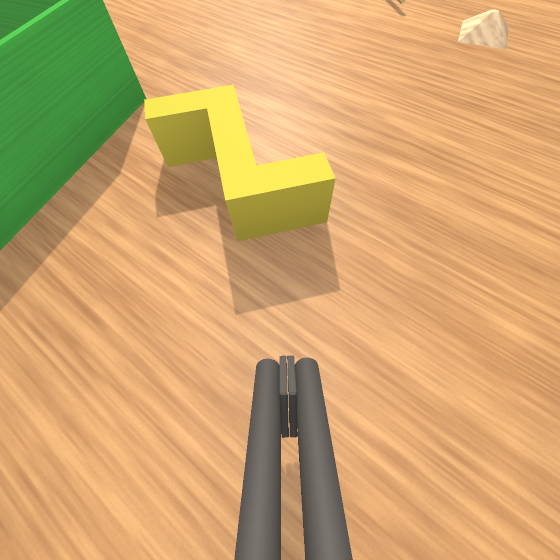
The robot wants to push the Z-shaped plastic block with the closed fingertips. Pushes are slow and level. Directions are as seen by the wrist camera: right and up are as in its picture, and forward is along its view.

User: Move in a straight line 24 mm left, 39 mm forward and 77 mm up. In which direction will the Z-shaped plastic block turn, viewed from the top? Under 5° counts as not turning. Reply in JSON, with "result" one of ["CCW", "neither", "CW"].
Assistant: {"result": "neither"}
